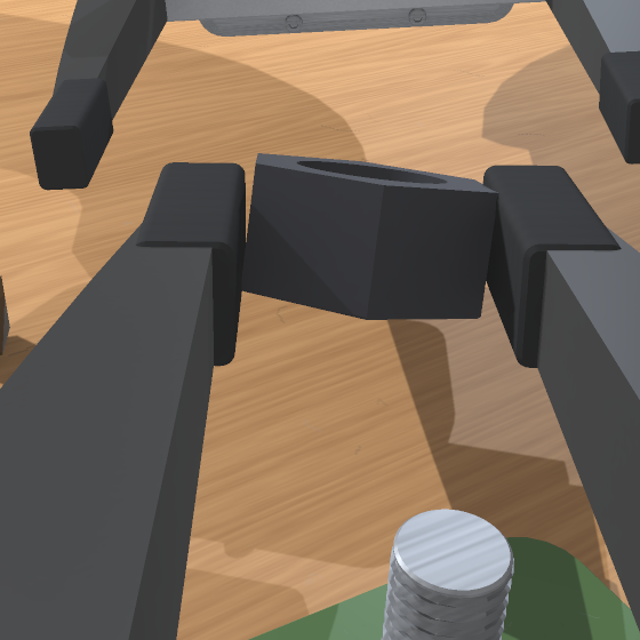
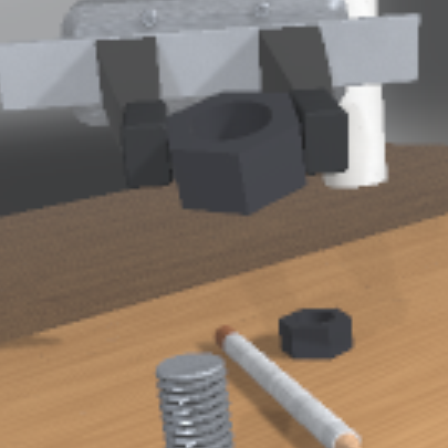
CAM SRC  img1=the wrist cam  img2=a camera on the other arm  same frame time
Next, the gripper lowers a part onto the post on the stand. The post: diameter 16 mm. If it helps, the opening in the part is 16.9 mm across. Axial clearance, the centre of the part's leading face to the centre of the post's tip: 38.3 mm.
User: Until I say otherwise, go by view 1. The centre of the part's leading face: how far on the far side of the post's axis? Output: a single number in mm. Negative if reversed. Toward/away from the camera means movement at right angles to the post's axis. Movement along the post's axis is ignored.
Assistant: -3.6

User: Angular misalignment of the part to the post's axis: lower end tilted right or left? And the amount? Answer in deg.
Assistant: left, 2°

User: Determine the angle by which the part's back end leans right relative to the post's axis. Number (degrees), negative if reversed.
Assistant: 2

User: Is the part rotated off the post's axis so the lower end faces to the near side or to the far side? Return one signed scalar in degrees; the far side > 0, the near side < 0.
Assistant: -20

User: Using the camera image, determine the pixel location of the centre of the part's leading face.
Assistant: (356, 292)

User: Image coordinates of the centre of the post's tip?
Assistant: (453, 548)

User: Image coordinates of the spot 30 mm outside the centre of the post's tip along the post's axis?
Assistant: (480, 352)

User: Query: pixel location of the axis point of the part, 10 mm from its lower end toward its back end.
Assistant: (367, 204)

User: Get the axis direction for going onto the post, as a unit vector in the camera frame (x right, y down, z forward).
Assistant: [-0.05, 0.89, 0.44]

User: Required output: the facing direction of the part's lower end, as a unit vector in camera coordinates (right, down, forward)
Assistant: [-0.12, 0.99, 0.11]

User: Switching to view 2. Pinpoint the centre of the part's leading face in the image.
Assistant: (240, 180)

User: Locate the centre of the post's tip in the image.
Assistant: (189, 363)

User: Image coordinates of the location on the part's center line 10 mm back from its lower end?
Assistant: (233, 136)

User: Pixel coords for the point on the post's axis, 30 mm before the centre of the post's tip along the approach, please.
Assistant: (173, 229)

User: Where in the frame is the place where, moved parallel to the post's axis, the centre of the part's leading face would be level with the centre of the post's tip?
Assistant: (257, 354)

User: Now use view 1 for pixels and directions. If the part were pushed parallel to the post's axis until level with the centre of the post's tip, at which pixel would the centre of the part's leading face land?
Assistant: (335, 551)
